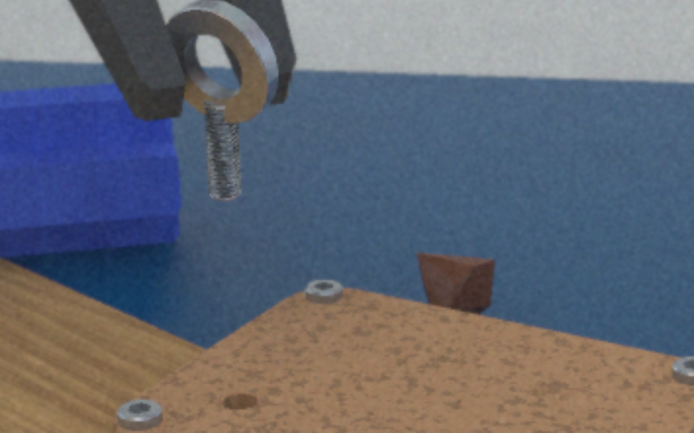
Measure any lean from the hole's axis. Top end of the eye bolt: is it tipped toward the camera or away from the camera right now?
toward
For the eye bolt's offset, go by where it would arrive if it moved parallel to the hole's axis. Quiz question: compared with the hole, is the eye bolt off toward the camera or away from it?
Away from it
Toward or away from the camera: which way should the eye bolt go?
Toward the camera
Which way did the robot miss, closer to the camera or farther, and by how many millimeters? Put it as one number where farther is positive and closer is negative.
+10.8 mm
